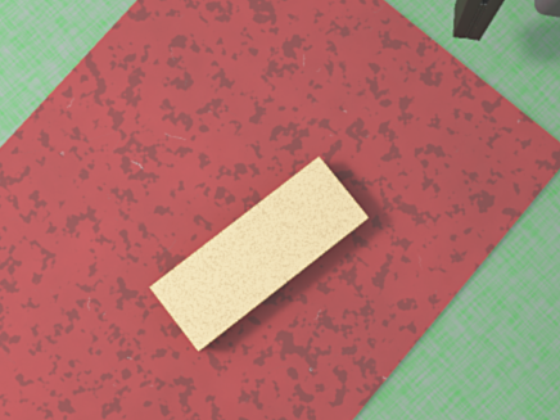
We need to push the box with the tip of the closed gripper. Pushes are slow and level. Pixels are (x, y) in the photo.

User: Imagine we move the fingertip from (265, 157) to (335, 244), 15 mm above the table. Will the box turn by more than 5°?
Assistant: Yes.

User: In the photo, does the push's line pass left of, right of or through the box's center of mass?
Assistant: Right of it

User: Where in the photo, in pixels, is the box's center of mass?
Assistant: (259, 254)

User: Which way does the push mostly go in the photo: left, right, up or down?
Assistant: down
